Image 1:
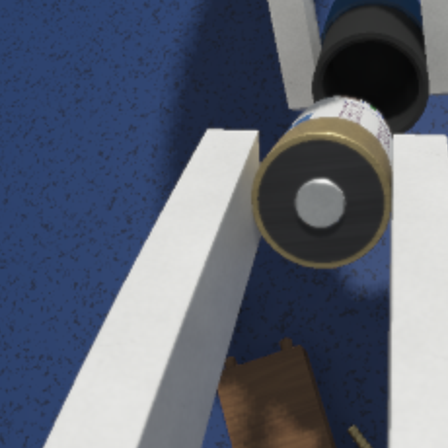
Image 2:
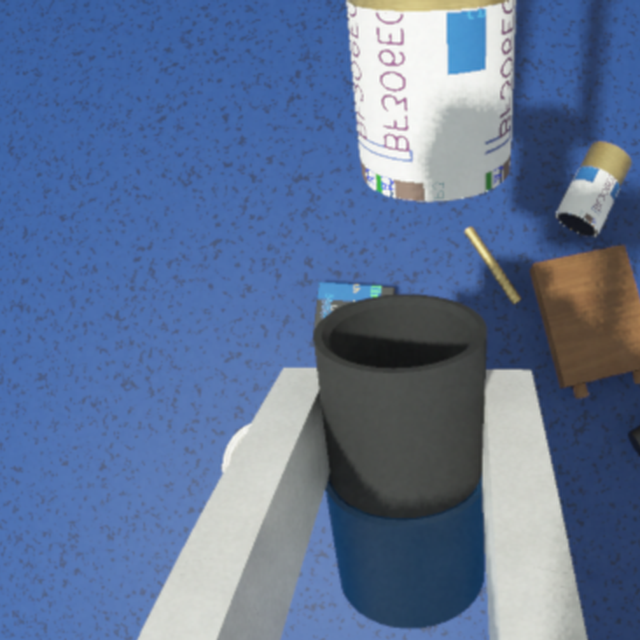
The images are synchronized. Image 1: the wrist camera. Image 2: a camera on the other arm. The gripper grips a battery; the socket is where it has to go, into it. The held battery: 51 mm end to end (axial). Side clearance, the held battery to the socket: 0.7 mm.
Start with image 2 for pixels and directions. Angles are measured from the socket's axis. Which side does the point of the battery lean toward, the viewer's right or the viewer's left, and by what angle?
The viewer's right, 2°
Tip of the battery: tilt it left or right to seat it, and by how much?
Left by 2°
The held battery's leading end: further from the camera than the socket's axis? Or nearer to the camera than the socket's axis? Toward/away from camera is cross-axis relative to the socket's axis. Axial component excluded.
Further
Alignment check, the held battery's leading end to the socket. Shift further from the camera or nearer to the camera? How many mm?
3 mm nearer
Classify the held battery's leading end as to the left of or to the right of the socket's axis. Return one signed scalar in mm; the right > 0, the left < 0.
7
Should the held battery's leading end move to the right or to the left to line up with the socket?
Left
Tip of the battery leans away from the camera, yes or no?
Yes
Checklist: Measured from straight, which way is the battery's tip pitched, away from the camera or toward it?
The tip is pitched 13° away from the camera.
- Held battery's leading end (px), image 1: (341, 148)
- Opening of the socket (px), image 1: (370, 89)
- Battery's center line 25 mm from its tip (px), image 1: (332, 171)
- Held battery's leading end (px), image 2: (436, 168)
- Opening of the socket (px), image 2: (400, 328)
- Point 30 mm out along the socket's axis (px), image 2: (395, 174)
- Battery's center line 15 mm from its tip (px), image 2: (433, 89)
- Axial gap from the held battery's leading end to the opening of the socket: 30 mm
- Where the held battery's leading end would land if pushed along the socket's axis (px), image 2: (436, 320)
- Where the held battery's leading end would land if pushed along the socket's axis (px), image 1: (348, 104)
